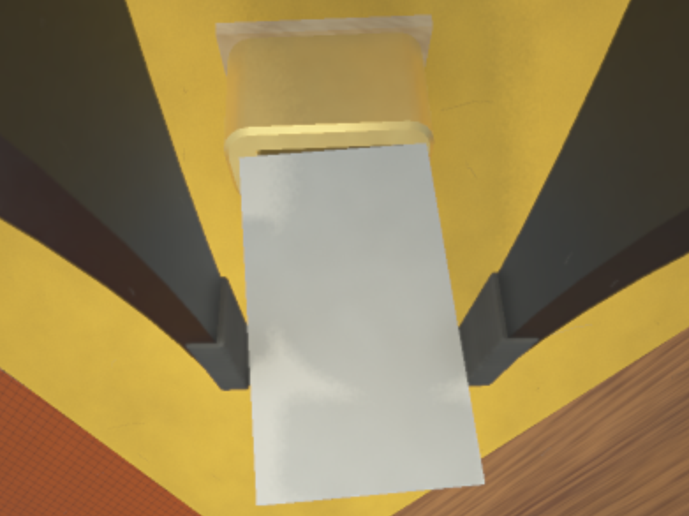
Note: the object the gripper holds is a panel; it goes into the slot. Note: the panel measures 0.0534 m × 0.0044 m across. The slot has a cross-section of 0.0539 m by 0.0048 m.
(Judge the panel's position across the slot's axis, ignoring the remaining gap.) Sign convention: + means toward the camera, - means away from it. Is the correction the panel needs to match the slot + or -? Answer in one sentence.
The correction is -.
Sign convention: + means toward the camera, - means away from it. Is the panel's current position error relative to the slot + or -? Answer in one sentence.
The error is +.
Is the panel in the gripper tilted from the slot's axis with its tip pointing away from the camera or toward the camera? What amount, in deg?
3 deg toward
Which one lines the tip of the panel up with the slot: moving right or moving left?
right
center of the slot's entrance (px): (337,154)
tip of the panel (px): (333,156)
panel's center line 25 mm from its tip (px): (341,231)
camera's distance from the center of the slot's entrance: 16.4 cm
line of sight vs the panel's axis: 46 deg
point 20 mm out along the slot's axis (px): (339,202)
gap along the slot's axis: 19.4 mm
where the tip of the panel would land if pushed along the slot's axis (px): (330,105)
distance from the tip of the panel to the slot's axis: 17.1 mm
